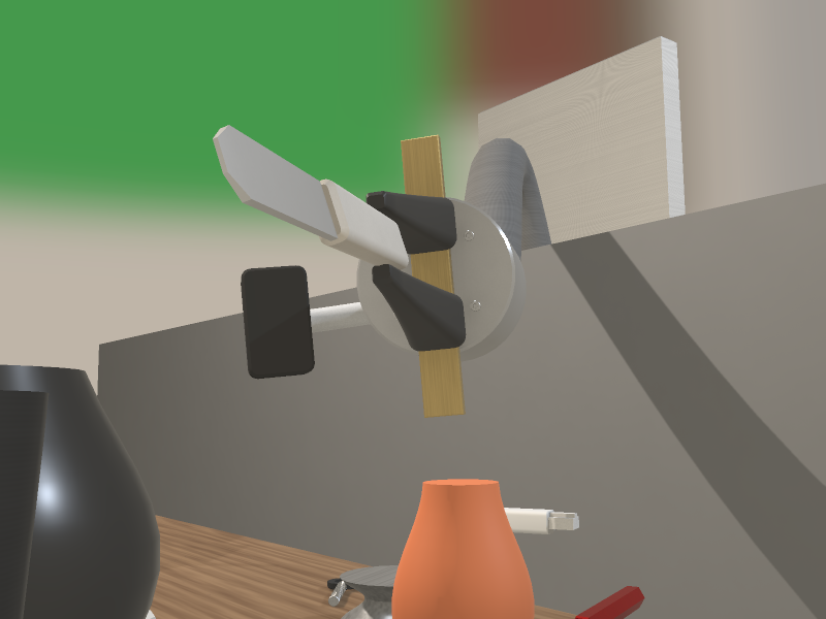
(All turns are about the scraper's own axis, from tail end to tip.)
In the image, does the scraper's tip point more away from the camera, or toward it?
toward

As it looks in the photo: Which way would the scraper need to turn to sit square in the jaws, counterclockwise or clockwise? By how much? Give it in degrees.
clockwise, 13 degrees

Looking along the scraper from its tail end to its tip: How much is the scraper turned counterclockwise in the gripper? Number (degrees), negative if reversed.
-13

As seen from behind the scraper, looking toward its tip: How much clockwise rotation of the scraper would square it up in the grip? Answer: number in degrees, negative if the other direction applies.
-13

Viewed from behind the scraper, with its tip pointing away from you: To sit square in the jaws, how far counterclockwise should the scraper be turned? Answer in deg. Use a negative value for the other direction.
13
